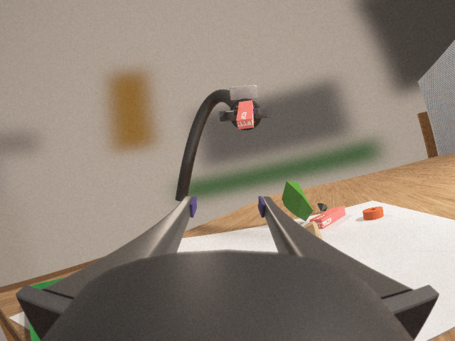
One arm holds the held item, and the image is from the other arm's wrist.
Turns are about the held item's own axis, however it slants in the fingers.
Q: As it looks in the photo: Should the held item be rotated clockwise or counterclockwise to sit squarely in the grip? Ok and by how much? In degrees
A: 5° clockwise
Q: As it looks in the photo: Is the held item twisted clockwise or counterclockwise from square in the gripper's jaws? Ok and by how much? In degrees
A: 5° counterclockwise
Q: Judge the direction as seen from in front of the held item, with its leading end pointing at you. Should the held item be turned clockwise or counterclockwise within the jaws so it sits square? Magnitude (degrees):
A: 5° clockwise
